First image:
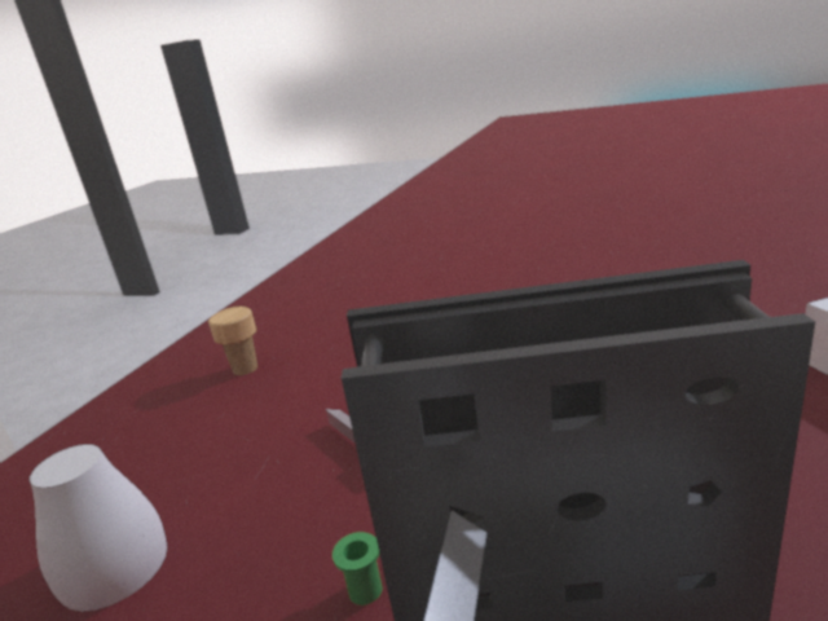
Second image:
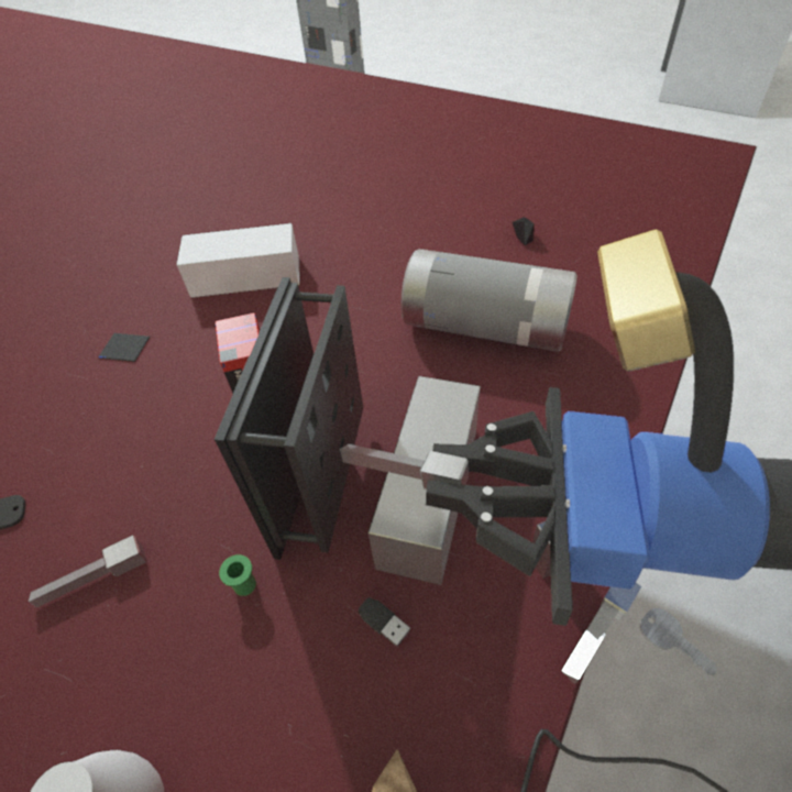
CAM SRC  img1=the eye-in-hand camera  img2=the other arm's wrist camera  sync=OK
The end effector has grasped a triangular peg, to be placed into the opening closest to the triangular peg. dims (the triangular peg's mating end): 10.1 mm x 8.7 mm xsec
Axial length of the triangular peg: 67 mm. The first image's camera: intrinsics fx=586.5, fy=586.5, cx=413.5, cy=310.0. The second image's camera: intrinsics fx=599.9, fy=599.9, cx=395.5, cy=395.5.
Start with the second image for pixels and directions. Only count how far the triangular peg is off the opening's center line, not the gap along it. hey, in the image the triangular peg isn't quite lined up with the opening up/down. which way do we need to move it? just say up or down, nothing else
down
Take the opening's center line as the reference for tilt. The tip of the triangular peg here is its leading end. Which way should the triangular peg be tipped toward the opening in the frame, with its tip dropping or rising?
dropping
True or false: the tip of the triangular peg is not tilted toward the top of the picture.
False
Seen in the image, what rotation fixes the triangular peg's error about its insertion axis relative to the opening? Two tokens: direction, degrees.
anticlockwise 8
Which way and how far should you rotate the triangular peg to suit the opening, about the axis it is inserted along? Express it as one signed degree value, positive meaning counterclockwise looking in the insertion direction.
+8°
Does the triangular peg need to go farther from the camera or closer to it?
Farther from the camera, by 8.0 mm.
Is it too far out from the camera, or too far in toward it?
Too far in toward the camera, 8.0 mm.
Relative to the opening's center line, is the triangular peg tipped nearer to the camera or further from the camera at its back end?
nearer
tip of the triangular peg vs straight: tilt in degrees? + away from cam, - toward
+12°
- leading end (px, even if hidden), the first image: (462, 527)
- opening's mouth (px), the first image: (462, 519)
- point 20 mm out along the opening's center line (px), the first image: (468, 579)
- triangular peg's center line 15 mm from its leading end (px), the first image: (453, 571)
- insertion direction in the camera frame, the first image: [0.00, -0.41, 0.91]
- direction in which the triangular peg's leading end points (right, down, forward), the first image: [0.21, -0.32, 0.92]
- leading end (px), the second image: (342, 451)
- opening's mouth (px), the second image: (322, 459)
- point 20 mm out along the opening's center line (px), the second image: (357, 463)
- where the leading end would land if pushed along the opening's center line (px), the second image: (319, 449)
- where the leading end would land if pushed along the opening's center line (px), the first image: (459, 491)
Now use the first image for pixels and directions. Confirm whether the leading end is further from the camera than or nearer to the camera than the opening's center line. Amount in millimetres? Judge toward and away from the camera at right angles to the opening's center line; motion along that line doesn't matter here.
9.6 mm nearer
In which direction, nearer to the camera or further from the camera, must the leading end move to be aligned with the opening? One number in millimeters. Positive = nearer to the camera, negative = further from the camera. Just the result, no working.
-9.6
